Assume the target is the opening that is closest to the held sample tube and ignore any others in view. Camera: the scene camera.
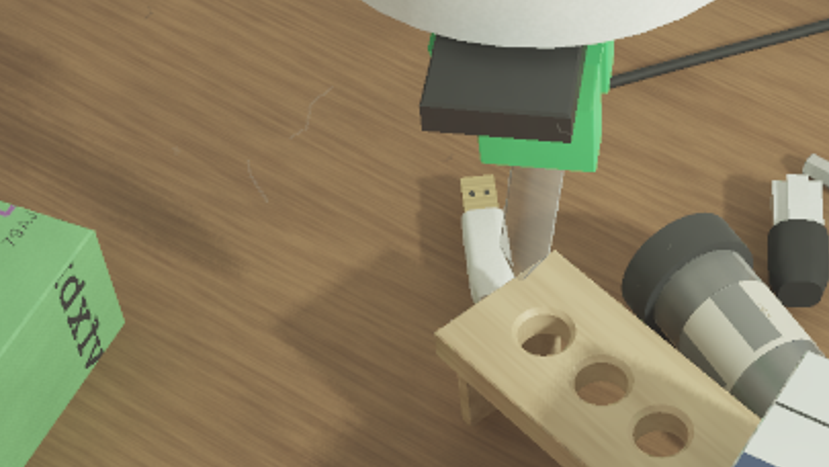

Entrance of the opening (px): [543, 331]
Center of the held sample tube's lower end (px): [520, 275]
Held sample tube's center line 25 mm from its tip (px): [534, 187]
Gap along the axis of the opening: 20.1 mm
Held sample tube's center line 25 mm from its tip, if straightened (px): [515, 188]
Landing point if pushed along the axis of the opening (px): [524, 339]
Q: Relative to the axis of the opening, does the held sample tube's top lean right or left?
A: Right
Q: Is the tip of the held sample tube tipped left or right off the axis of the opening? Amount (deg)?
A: Left, 8 degrees
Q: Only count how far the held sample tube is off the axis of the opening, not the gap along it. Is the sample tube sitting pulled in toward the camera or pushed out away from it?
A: Pulled in toward the camera, 1.9 mm.
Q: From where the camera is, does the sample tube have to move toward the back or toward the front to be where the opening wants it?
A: back
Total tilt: 8 degrees
